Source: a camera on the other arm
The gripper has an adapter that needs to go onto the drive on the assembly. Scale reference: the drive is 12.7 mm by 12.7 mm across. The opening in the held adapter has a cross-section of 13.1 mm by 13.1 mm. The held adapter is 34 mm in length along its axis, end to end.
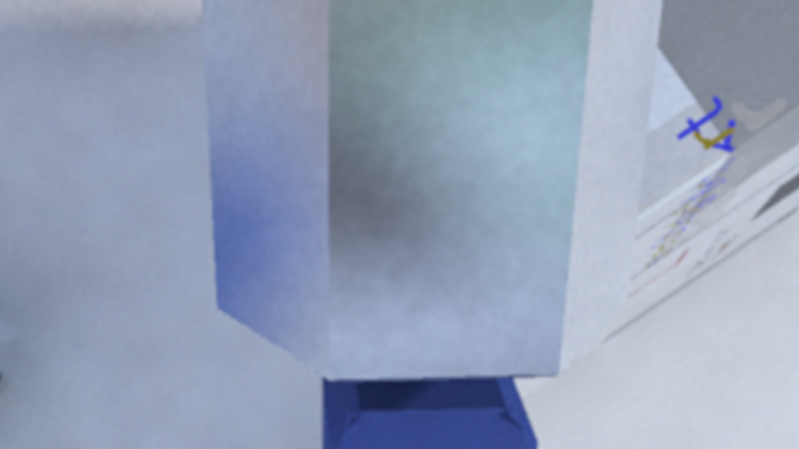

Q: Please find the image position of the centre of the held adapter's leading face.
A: (423, 308)
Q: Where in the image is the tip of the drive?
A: (425, 379)
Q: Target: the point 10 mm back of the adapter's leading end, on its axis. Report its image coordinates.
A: (428, 146)
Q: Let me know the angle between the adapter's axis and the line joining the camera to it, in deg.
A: 69
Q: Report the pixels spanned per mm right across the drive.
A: 15.8
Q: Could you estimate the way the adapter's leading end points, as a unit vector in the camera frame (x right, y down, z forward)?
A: [0.00, 0.84, 0.54]
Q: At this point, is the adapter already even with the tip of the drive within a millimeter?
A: No
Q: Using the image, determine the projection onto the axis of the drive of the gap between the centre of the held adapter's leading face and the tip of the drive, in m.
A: 0.0041
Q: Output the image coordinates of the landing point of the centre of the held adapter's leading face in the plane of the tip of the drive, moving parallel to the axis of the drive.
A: (421, 368)
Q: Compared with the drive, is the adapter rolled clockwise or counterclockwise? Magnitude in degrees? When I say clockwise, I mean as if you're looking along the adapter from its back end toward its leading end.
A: 0°
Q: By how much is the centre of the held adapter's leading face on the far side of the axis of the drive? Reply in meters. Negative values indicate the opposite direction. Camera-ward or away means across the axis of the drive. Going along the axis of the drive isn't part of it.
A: 0.0017
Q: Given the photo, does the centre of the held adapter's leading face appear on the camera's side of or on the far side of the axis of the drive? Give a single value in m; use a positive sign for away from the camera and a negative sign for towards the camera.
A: 0.0017
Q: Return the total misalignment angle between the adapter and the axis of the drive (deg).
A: 0
